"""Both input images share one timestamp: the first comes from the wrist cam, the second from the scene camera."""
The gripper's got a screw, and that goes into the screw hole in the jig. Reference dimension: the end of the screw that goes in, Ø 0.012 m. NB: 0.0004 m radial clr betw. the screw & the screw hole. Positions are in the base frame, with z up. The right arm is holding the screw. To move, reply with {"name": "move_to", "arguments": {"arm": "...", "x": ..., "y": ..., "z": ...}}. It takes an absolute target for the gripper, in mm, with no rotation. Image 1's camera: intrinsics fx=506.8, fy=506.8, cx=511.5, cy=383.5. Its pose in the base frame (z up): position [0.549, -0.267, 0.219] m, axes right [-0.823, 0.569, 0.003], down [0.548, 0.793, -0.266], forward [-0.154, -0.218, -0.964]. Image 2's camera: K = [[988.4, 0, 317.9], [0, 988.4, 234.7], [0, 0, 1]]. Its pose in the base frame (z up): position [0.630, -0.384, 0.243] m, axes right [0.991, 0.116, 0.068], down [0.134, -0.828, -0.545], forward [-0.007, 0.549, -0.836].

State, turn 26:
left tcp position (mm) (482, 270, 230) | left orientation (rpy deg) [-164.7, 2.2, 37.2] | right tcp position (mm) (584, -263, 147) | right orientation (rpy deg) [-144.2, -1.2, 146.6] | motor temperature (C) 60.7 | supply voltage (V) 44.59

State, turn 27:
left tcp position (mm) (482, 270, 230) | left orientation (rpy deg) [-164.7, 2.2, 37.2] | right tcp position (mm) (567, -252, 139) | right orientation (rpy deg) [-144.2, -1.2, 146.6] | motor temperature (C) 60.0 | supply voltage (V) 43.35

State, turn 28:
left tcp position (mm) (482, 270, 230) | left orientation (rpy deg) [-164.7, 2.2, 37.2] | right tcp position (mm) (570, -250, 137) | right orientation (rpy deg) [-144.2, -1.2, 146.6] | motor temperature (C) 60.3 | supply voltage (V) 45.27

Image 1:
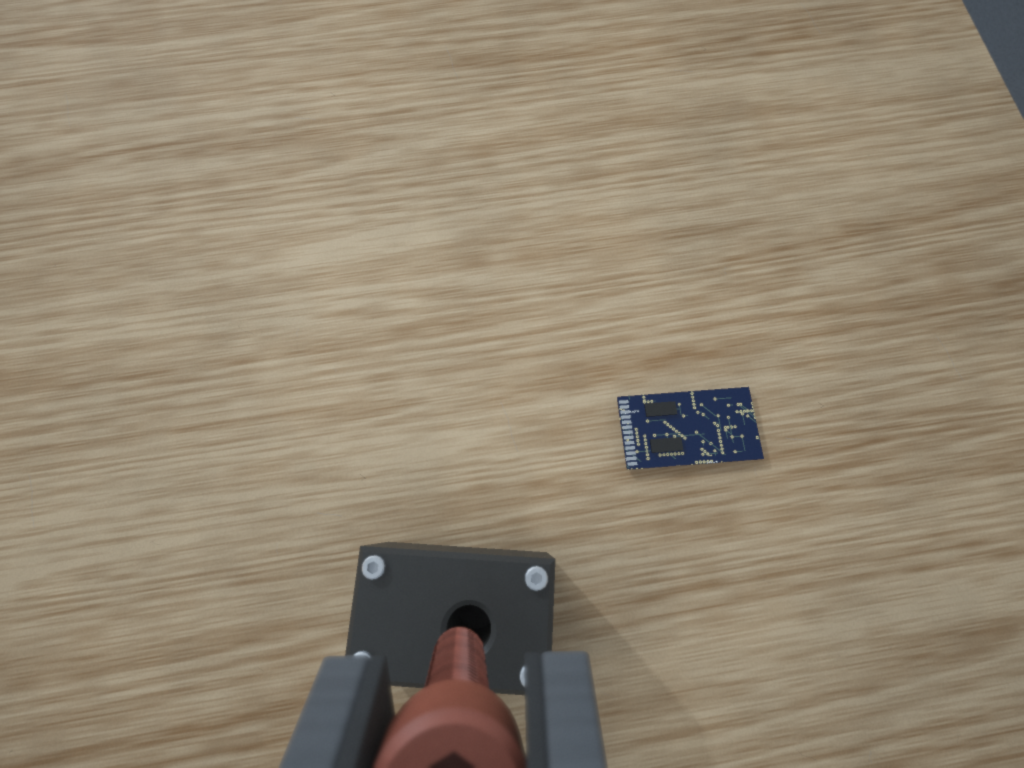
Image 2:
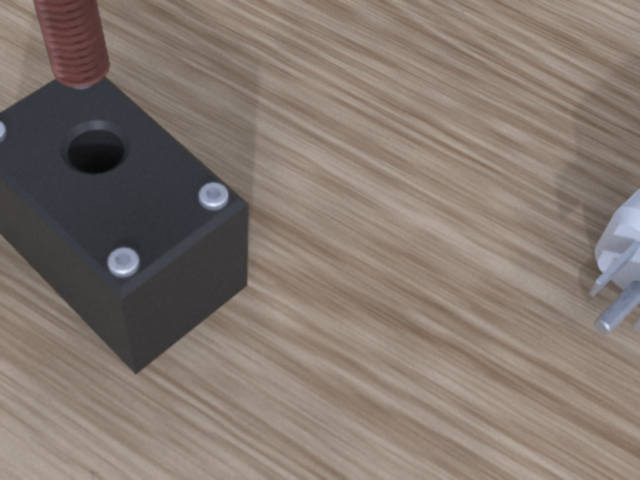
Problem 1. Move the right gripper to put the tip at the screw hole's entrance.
{"name": "move_to", "arguments": {"arm": "right", "x": 570, "y": -250, "z": 111}}
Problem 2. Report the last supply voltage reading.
45.27 V
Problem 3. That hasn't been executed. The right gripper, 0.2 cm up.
{"name": "move_to", "arguments": {"arm": "right", "x": 570, "y": -250, "z": 139}}
